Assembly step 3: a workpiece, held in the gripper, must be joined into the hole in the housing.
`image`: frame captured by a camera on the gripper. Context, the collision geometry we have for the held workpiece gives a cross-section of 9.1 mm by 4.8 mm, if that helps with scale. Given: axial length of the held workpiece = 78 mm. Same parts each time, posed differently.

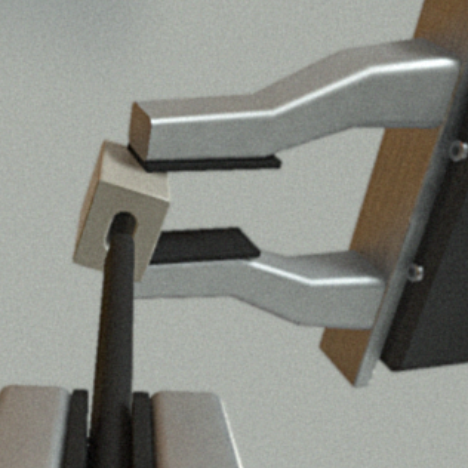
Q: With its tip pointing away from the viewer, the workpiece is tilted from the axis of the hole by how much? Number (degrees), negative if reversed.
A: 0
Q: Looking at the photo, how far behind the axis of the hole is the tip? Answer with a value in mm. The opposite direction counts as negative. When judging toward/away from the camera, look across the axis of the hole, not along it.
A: 0
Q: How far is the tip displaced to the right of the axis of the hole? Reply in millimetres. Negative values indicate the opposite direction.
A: 0
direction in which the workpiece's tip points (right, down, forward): [0.02, -0.48, 0.88]

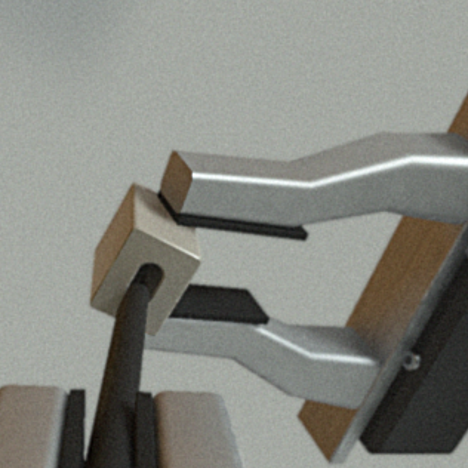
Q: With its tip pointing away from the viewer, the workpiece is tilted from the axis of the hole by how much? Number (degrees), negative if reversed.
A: +9
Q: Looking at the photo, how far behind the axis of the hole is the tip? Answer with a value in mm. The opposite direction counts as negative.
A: +4
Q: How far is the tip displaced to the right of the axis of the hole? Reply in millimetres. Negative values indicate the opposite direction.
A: -3
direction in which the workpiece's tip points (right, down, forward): [0.06, -0.31, 0.95]

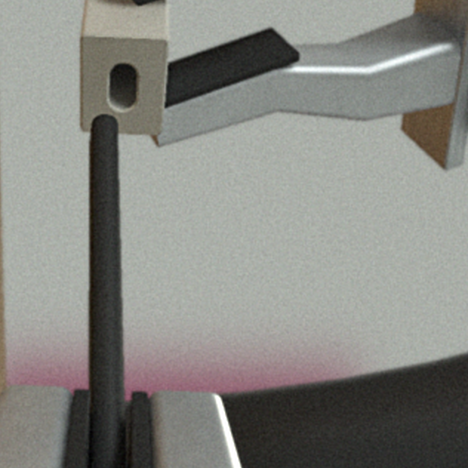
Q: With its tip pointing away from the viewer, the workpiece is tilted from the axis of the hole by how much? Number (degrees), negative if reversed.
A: -11
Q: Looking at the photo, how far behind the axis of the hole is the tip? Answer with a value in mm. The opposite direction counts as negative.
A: +2
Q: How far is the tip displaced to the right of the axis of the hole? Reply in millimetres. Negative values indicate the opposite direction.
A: -3
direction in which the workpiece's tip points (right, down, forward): [-0.02, -0.82, 0.57]

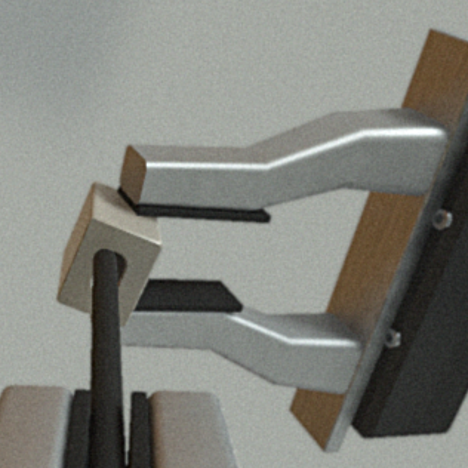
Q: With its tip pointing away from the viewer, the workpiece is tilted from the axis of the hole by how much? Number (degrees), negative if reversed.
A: -1
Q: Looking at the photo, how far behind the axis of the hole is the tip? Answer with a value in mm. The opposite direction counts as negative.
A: -2
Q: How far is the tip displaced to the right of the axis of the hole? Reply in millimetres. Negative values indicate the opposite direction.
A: -1
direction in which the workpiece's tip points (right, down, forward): [-0.02, -0.43, 0.90]

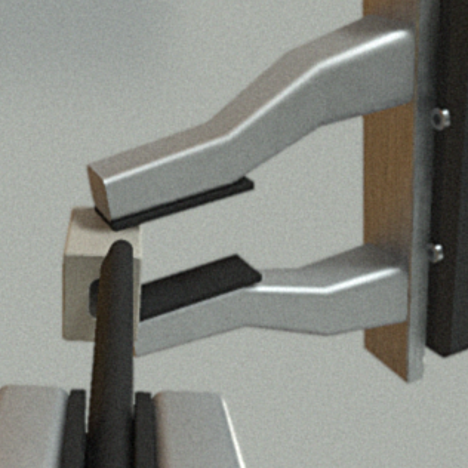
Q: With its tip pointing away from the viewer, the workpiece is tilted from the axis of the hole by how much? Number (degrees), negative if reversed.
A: 0
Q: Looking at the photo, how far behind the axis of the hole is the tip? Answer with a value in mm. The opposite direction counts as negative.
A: -9
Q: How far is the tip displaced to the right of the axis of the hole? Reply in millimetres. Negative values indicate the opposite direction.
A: +3
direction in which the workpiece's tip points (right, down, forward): [0.02, -0.46, 0.89]

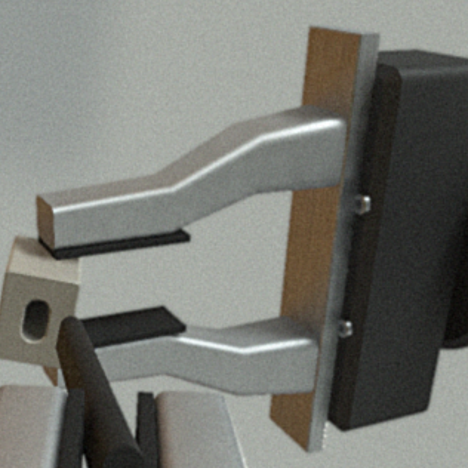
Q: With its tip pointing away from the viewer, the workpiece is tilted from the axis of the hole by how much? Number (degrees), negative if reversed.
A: +10
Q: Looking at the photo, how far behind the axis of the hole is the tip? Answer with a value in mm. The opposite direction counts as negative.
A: +1
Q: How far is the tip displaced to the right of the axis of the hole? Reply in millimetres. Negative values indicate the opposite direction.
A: +7
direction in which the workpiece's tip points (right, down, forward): [-0.13, -0.19, 0.97]

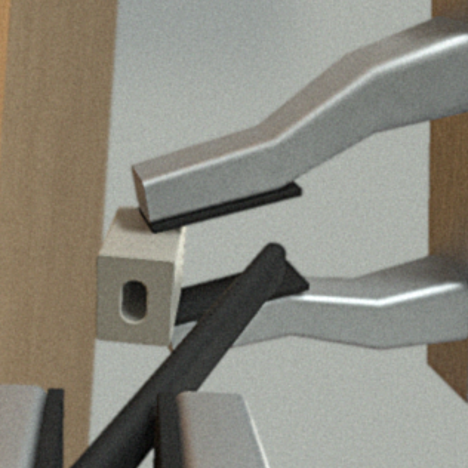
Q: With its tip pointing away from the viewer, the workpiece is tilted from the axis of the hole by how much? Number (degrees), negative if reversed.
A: -3
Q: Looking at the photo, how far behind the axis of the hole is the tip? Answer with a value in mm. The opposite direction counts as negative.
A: -14
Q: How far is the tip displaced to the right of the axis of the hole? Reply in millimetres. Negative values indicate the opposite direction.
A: +26
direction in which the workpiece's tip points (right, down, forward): [0.47, -0.44, 0.76]

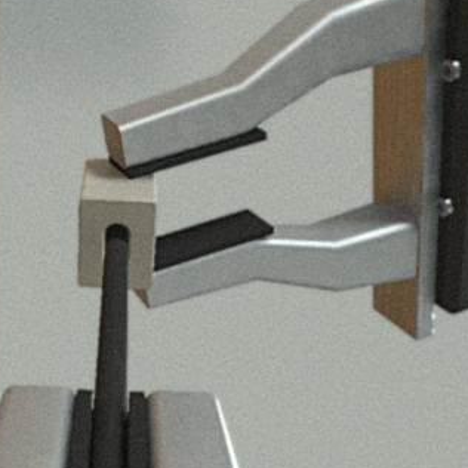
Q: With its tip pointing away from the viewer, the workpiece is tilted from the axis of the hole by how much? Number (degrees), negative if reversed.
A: 0
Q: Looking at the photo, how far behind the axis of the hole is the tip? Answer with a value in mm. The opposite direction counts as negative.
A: 0
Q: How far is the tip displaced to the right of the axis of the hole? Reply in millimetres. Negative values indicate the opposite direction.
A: 0
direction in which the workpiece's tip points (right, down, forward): [0.01, -0.46, 0.89]
